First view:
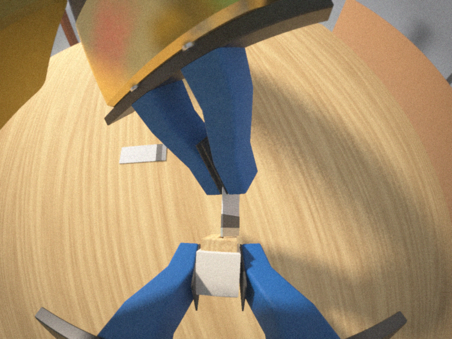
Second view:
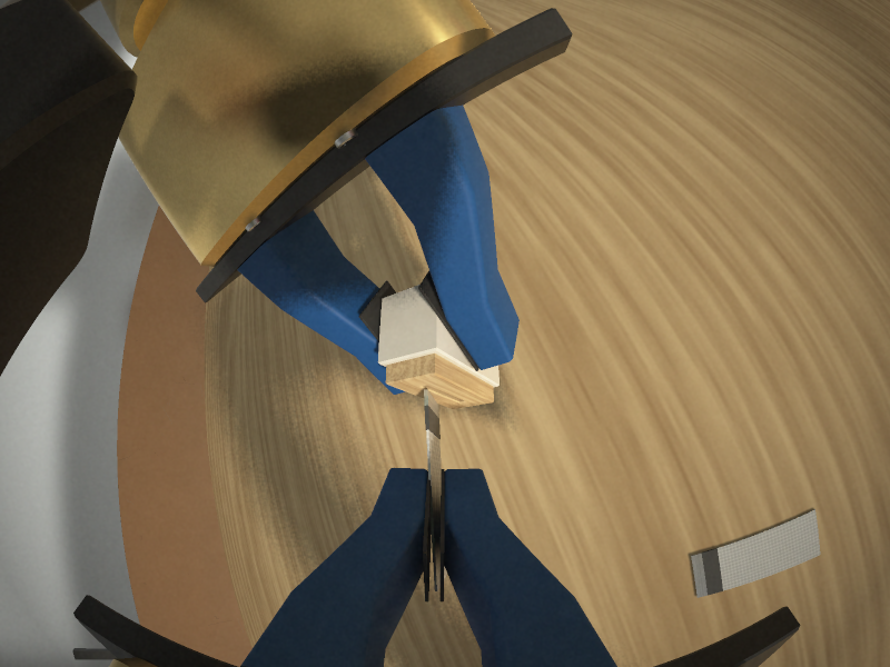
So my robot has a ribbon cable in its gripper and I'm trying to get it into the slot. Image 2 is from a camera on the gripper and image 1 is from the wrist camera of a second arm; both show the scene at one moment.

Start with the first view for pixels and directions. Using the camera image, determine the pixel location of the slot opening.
(222, 236)
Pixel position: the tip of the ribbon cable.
(230, 236)
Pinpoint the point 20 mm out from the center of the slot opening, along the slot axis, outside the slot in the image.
(224, 195)
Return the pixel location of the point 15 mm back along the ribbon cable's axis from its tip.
(231, 205)
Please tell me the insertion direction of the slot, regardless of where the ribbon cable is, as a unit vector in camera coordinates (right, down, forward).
[-0.04, 0.96, -0.28]
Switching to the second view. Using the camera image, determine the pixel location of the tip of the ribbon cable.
(431, 398)
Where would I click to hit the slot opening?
(445, 394)
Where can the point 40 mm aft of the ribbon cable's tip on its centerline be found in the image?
(439, 549)
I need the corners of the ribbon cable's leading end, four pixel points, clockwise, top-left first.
(423, 389), (427, 389), (438, 405), (435, 405)
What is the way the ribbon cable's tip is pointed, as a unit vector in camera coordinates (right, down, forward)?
[-0.05, -0.91, 0.41]
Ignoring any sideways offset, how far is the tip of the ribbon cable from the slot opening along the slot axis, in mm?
0.4 mm
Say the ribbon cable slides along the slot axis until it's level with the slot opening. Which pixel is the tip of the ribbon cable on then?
(431, 397)
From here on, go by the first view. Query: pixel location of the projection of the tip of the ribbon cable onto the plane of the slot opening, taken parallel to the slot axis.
(230, 236)
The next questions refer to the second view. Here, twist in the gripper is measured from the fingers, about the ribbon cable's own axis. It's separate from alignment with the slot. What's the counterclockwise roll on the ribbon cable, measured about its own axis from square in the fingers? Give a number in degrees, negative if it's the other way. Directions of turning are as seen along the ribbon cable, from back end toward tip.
8
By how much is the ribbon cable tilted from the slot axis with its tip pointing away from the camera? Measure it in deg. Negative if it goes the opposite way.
-1
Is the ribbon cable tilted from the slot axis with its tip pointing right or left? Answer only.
Left
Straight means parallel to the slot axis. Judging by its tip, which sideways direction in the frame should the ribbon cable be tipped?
Right
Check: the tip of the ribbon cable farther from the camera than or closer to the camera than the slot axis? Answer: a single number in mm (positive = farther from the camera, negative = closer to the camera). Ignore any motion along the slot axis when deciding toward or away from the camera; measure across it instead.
1.9
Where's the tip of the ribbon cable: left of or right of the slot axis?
Left
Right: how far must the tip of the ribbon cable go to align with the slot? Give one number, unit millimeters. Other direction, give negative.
3.5
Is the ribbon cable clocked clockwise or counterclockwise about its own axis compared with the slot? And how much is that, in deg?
Clockwise, 24°
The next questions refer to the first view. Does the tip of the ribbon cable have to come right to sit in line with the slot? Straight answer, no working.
No
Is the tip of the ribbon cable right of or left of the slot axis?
Right
